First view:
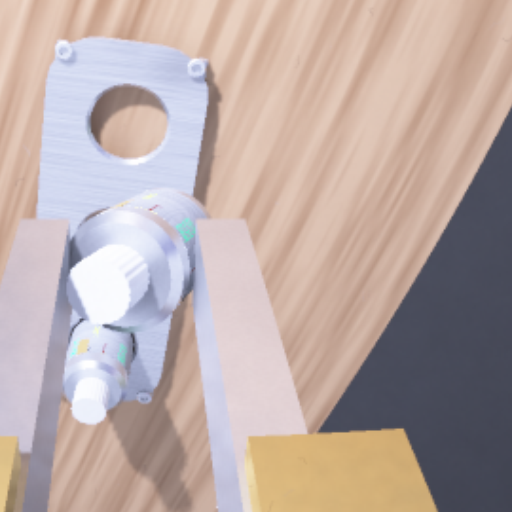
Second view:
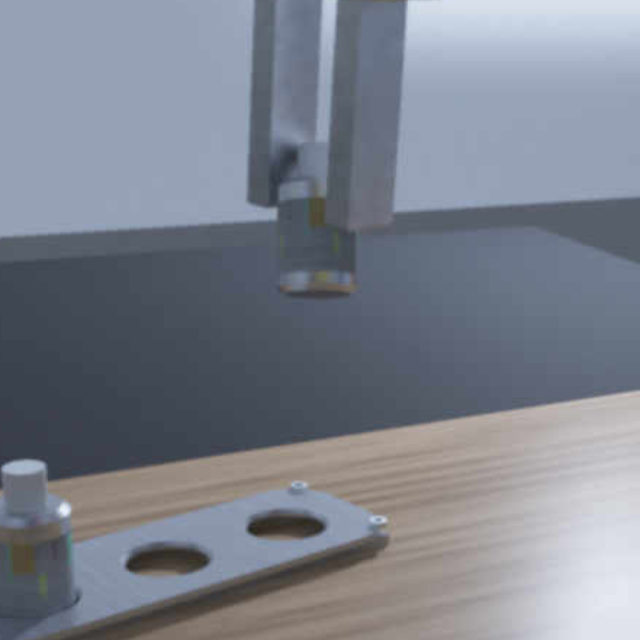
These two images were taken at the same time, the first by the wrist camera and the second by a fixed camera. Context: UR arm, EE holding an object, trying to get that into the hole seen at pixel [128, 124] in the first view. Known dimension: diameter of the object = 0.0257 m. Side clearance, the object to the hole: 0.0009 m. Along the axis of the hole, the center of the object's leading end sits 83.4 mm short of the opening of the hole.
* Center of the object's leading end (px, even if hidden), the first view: (168, 238)
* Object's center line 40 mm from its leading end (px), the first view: (112, 280)
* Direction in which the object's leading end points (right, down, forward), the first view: [0.32, -0.19, 0.93]
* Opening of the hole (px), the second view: (285, 524)
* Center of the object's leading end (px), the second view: (317, 294)
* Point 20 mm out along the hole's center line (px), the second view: (285, 469)
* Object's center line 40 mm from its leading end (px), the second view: (317, 170)
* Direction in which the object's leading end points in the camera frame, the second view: [0.00, 1.00, -0.07]
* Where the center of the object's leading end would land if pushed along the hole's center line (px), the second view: (319, 537)
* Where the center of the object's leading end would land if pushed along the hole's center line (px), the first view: (177, 127)

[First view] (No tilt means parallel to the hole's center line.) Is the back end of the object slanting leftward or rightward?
It slants leftward.

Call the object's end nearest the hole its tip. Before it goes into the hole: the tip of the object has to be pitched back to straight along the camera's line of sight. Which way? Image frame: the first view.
Toward the lens

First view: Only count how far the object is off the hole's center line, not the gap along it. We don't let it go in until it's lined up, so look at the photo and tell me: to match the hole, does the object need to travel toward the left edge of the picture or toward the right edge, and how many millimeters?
Toward the left edge, 17.0 mm

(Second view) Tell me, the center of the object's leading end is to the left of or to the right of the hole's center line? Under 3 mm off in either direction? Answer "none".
Right

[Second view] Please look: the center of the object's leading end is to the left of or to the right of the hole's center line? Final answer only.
Right
